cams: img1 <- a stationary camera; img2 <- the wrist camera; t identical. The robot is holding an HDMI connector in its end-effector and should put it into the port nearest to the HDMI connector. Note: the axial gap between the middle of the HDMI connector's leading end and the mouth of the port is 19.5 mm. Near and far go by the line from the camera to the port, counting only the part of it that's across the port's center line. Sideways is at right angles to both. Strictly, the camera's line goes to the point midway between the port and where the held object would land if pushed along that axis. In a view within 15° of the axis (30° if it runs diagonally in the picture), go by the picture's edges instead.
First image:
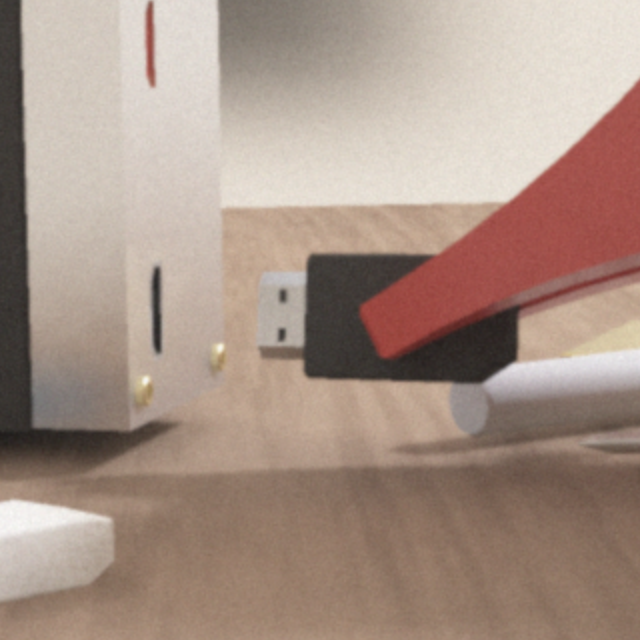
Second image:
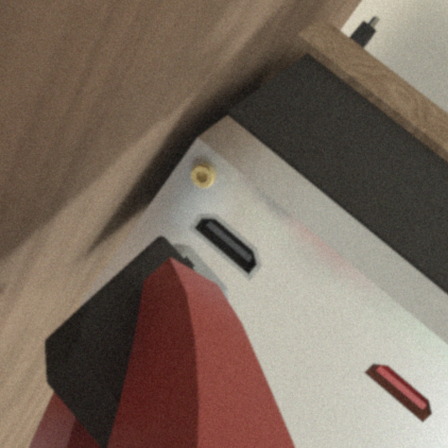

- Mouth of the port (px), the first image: x=156, y=310
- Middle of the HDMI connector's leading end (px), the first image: x=262, y=315
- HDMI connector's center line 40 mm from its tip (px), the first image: x=502, y=320
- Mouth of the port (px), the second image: x=227, y=242
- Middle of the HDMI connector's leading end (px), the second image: x=200, y=273
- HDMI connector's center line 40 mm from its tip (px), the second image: x=97, y=397
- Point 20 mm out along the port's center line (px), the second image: x=187, y=290
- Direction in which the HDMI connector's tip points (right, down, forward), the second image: [0.28, -0.13, 0.95]
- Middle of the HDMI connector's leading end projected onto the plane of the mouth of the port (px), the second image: x=238, y=229
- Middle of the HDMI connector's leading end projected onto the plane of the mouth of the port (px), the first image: x=148, y=313
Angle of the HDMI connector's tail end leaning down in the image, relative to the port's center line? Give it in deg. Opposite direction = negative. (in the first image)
0
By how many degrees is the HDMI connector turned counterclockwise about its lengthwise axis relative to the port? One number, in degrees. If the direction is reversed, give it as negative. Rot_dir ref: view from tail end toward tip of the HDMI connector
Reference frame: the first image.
-9
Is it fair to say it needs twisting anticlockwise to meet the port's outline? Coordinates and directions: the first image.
Yes
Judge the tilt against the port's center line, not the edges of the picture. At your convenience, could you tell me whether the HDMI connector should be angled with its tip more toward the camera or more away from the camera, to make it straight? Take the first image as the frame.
Toward
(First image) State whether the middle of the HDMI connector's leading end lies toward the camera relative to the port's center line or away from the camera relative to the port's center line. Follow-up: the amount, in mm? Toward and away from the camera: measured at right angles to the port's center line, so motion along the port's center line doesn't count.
Toward, 4.1 mm
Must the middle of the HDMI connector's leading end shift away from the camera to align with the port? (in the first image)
Yes
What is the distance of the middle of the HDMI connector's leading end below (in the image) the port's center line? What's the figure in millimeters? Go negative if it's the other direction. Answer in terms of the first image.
0.5
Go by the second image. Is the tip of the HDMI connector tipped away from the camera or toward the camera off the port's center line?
Away
